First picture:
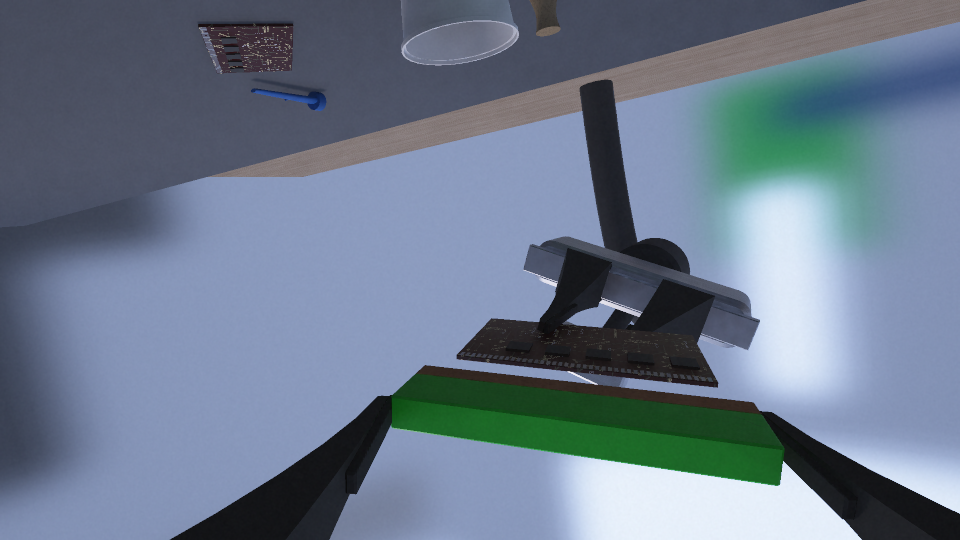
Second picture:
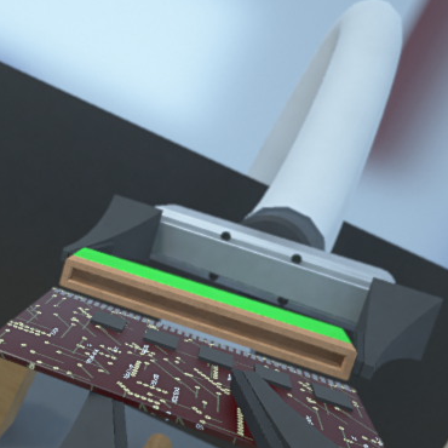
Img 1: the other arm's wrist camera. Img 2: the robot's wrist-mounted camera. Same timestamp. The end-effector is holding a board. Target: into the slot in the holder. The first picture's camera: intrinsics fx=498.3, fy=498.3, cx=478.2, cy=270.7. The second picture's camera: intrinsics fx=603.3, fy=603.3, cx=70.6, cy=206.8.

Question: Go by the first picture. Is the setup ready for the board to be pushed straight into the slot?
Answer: Yes. It's lined up and straight, so push it straight in.
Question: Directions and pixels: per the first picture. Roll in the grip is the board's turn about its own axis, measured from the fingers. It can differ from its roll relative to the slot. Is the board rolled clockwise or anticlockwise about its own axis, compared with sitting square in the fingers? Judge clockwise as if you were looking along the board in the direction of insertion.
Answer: Clockwise
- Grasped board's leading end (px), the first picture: (578, 370)
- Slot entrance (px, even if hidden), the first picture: (574, 397)
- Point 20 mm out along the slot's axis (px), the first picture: (579, 373)
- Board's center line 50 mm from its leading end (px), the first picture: (586, 329)
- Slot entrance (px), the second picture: (200, 316)
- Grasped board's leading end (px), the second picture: (194, 337)
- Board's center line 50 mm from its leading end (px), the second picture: (179, 414)
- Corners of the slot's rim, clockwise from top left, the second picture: (72, 268), (345, 357), (341, 369), (69, 279)
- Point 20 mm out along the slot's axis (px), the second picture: (196, 335)
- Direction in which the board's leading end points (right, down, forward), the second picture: [0.25, -0.09, 0.96]
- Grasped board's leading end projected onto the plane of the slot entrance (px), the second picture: (198, 316)
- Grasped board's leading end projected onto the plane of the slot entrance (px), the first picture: (573, 397)
